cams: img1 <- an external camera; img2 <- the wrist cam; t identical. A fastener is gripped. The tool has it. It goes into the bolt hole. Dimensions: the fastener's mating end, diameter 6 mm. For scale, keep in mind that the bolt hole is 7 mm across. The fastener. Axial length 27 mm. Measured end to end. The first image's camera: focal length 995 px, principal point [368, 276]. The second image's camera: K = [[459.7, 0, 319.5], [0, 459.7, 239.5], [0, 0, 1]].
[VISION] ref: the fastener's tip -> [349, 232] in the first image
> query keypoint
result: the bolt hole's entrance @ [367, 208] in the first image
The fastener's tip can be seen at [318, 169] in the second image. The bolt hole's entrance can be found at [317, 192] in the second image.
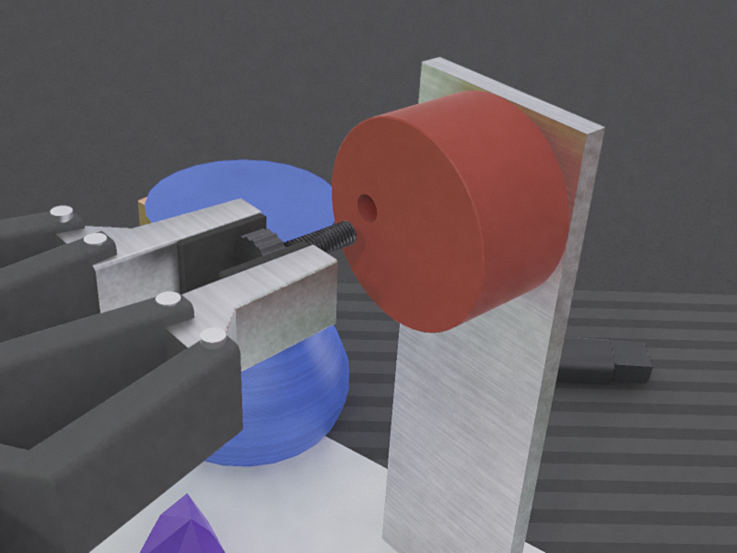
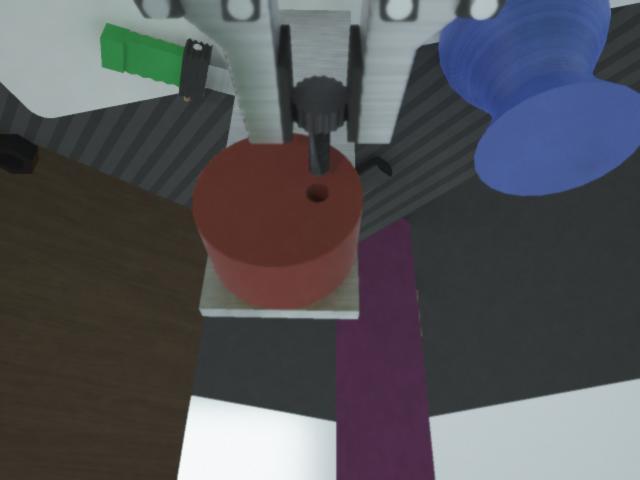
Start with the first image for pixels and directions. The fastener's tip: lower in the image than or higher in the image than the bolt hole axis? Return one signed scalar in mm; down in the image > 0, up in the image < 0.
3.7

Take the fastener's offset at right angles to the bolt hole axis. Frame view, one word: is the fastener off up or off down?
down

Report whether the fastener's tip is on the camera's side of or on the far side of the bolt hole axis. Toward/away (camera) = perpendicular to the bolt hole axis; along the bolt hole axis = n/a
far side

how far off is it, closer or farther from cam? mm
farther, 3.1 mm

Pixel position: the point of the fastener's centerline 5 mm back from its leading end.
[332, 238]

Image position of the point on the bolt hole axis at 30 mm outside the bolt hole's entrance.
[260, 246]

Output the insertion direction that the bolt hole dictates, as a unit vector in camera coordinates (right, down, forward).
[0.76, -0.31, 0.57]

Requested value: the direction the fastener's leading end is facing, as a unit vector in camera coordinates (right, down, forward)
[0.77, -0.31, 0.57]

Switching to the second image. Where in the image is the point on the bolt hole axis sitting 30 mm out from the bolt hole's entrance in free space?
[317, 115]

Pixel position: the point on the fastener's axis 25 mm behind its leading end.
[320, 102]

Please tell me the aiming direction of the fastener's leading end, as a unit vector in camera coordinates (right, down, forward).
[-0.01, 0.53, 0.85]

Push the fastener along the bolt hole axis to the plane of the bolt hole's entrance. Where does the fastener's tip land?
[318, 180]

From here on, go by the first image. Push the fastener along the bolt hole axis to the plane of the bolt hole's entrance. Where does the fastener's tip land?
[365, 226]

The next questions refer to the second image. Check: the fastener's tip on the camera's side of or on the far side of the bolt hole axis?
far side

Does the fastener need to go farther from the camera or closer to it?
Closer to the camera, by 4.8 mm.
